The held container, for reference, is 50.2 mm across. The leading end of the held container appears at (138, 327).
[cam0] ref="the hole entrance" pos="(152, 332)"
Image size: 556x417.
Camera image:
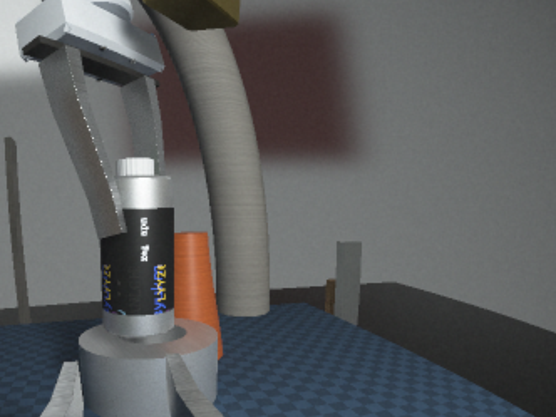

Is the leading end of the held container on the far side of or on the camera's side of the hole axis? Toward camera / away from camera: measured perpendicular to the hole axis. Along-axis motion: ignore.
camera's side
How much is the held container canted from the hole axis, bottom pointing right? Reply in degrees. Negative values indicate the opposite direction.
-2
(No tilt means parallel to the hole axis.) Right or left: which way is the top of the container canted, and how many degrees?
Right, 2 degrees
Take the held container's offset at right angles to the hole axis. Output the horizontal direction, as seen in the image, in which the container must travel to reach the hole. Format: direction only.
right
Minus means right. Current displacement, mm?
9.8 mm
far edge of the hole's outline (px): (151, 323)
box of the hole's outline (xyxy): [118, 323, 186, 343]
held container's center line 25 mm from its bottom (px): (138, 292)
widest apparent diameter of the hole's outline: 69 px
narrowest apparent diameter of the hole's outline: 20 px
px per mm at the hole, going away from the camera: 0.4
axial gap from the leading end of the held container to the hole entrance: 10.3 mm
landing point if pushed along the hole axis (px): (139, 341)
